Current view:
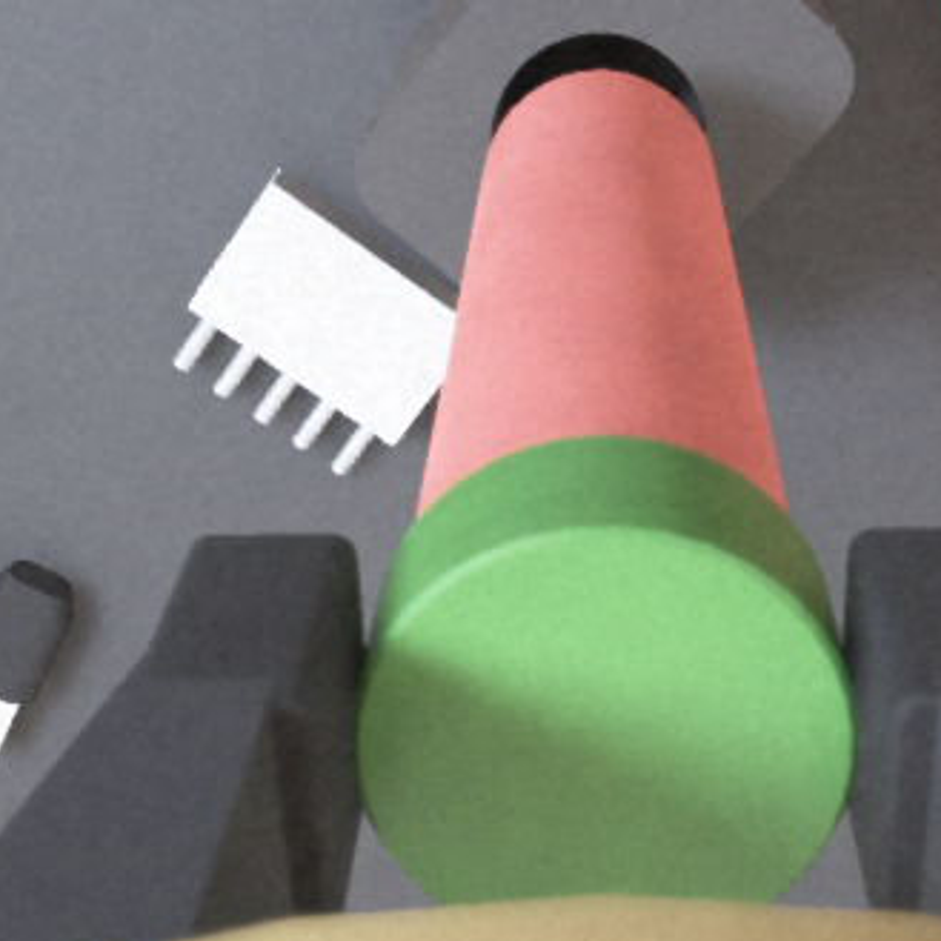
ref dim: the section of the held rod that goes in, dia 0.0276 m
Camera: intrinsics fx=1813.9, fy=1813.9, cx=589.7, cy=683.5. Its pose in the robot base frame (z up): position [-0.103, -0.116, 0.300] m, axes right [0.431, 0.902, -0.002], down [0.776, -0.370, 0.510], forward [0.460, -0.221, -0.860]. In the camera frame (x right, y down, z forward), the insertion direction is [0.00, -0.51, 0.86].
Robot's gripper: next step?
It's lined up and straight, so guide it straight in.
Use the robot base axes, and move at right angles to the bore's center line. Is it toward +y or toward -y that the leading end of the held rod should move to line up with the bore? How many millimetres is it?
-y, 0.1 mm
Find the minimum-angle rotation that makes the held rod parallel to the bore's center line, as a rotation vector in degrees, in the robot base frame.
[0, 0, 0]
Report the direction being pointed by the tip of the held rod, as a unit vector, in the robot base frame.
[0.00, 0.00, -1.00]
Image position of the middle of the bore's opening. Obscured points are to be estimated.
(599, 146)
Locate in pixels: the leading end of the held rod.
(599, 190)
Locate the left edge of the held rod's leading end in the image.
(483, 189)
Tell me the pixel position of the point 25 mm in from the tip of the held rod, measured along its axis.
(599, 254)
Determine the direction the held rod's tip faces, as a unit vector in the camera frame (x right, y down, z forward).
[0.00, -0.51, 0.86]
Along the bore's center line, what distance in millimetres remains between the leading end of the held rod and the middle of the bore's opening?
Hard to tell from nearly end-on: about 0 to 25 mm. A side view would settle it.
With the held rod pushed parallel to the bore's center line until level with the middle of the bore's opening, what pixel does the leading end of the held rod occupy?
(598, 144)
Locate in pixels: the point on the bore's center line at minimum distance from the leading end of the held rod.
(599, 192)
